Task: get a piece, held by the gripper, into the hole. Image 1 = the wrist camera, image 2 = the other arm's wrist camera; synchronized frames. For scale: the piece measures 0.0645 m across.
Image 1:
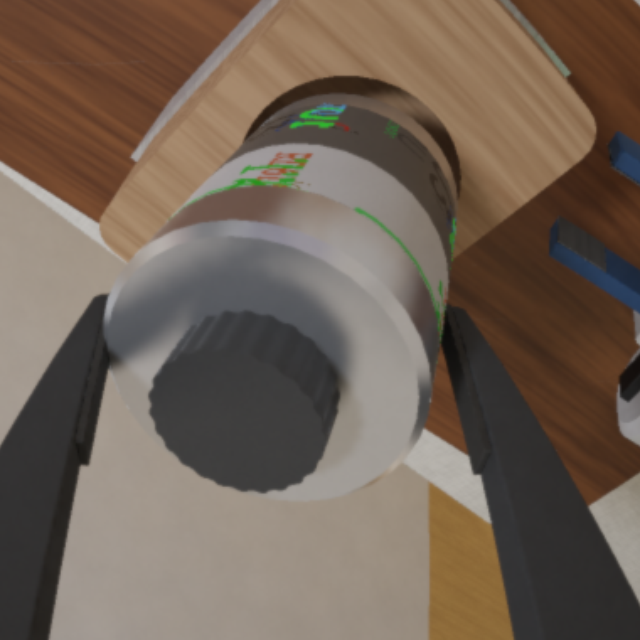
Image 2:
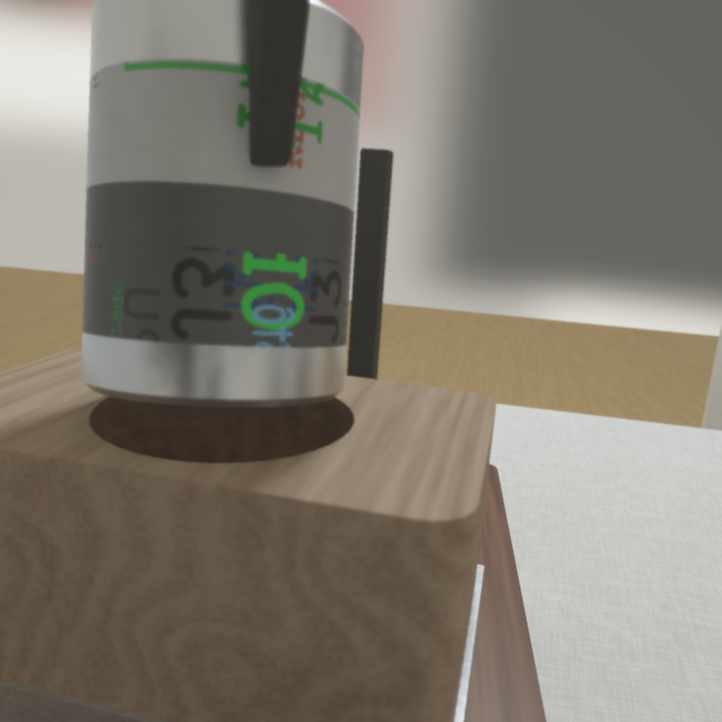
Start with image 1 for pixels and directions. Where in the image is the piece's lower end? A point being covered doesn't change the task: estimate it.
(345, 200)
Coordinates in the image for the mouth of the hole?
(348, 183)
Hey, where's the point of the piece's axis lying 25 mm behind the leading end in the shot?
(327, 238)
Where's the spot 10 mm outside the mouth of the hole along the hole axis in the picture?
(347, 199)
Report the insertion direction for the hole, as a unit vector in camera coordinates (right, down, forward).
[0.17, -0.59, 0.79]
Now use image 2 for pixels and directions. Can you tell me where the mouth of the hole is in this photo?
(226, 412)
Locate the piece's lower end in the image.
(217, 388)
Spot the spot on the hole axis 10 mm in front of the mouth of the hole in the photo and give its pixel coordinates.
(227, 375)
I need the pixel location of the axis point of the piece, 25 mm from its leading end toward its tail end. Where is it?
(221, 289)
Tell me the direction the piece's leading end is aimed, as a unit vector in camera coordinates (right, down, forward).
[-0.06, 0.99, 0.08]
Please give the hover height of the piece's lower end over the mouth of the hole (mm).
6.5
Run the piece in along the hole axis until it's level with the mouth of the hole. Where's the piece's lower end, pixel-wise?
(216, 412)
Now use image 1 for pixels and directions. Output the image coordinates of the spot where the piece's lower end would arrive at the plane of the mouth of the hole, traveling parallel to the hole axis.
(346, 190)
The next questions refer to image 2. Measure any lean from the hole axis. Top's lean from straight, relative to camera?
10° away from the camera.
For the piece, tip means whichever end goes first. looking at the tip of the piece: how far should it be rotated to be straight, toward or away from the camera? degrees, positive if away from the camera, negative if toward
+10°
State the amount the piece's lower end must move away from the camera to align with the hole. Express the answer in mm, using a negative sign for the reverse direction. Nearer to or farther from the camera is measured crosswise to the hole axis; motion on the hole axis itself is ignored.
0.4
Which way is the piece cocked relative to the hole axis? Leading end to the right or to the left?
left
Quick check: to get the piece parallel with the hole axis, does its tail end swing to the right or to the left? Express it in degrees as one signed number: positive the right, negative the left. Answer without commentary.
-2
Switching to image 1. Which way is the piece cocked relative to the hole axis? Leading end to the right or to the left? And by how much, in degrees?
9° right
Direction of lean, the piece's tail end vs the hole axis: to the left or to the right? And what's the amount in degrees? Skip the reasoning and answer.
9° left
